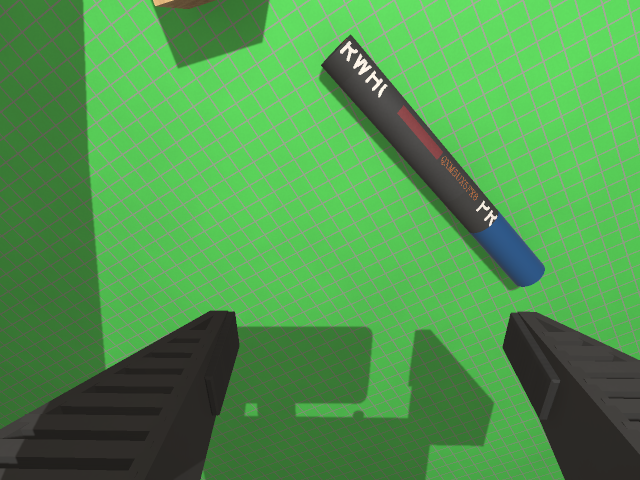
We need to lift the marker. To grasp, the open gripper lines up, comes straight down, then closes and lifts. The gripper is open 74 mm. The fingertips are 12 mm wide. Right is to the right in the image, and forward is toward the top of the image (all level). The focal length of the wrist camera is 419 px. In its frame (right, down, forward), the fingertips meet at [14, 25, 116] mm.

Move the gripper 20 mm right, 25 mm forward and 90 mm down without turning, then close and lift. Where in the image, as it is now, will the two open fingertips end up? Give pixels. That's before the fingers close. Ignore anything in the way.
[319, 151] and [488, 150]

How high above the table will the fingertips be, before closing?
5 mm

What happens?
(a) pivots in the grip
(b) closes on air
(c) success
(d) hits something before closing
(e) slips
c

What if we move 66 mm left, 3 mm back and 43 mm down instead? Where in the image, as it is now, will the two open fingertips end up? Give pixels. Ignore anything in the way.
[89, 258] and [283, 258]

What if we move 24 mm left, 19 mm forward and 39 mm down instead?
[187, 210] and [404, 209]

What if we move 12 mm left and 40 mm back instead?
[212, 425] and [442, 428]

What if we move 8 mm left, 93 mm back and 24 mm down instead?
[249, 461] and [420, 464]
